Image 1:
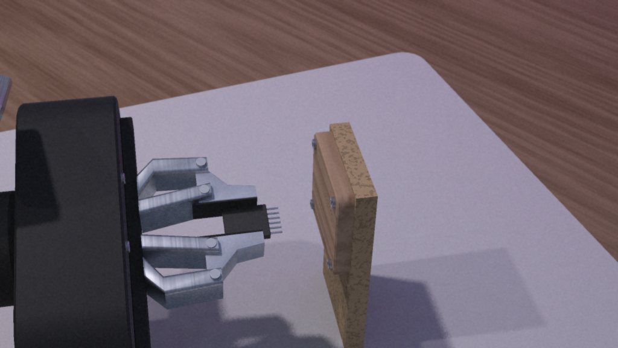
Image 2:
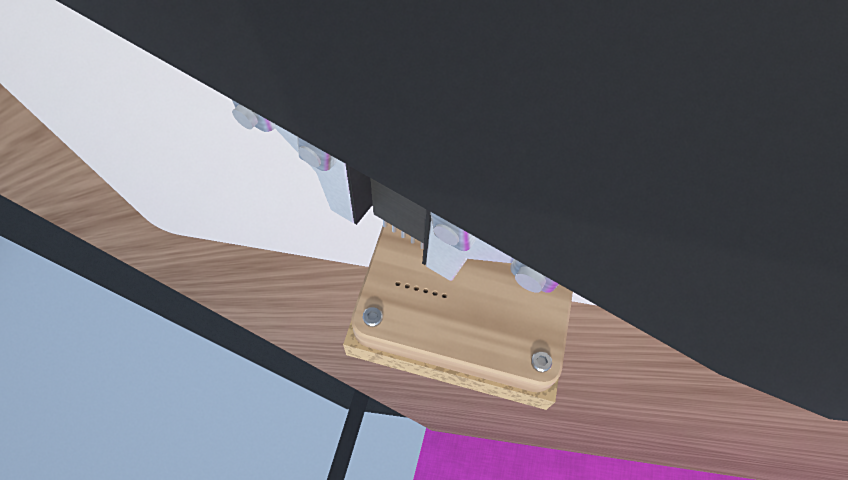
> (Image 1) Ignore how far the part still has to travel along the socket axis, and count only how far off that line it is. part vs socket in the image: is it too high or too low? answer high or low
low
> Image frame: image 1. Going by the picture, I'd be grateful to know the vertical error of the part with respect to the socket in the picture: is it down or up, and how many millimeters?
Down, 4 mm
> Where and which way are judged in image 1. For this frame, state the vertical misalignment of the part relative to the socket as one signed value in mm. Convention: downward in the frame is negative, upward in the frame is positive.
-4 mm
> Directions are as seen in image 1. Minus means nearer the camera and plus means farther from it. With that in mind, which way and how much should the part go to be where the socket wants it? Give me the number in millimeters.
+2 mm
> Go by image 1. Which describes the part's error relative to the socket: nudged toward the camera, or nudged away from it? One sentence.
It's nudged toward the camera.
